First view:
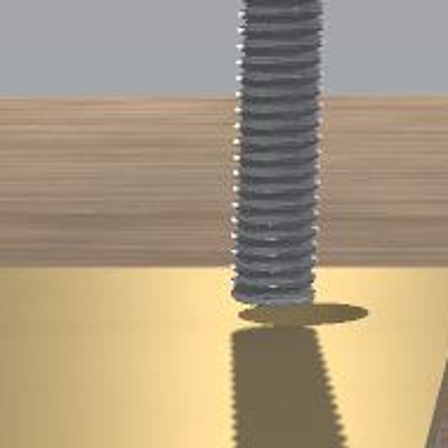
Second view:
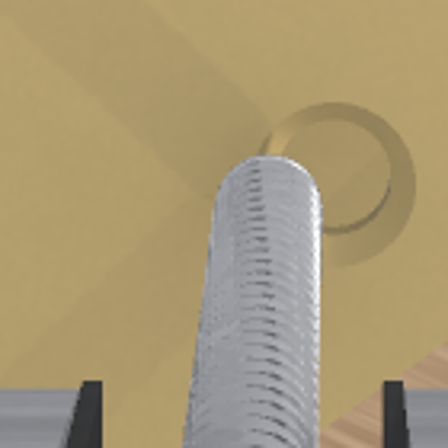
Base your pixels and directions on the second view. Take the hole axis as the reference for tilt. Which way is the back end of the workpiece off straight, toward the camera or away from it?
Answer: Away from the camera, by 4°.

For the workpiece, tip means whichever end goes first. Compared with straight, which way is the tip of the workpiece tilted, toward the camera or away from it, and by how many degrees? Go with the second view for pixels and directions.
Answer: Toward the camera, 4°

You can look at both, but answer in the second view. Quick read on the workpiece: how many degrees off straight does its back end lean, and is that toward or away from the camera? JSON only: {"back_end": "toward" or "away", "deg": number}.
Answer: {"back_end": "away", "deg": 4}

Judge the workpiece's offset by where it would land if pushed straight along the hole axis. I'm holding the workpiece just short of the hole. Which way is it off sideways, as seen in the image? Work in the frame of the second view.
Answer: Left.

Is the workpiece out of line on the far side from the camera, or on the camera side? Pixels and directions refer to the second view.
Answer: On the far side from the camera, 0.7 mm.

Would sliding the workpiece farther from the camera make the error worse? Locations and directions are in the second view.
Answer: Yes

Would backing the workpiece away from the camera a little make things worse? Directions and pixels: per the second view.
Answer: Yes
